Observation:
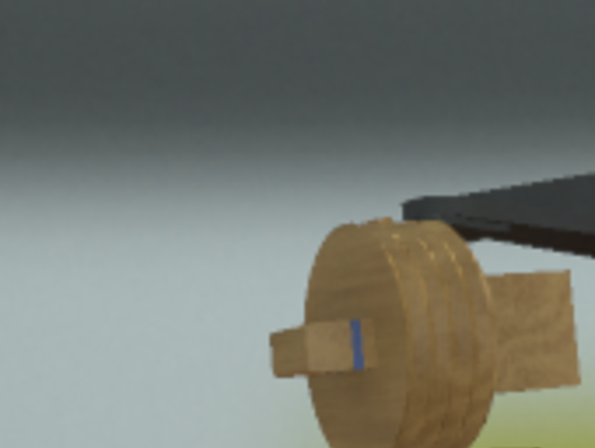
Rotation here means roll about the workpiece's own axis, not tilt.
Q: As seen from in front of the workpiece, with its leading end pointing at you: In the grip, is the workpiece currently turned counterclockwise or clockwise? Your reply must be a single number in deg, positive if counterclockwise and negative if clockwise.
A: -5.6
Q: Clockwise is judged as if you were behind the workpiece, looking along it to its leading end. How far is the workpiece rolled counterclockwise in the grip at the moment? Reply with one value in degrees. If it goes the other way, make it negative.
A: +5.6
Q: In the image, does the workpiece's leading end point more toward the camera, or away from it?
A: toward
